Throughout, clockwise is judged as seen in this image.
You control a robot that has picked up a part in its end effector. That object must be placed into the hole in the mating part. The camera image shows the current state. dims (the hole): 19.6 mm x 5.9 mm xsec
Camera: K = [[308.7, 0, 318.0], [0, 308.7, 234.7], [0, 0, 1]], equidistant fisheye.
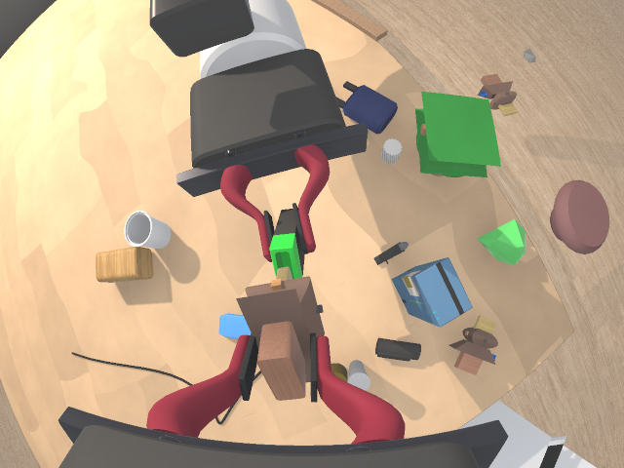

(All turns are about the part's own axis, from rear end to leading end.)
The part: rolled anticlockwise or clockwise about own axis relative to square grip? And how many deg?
11 degrees anticlockwise
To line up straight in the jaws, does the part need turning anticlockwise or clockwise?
Clockwise
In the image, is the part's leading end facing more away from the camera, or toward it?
Away
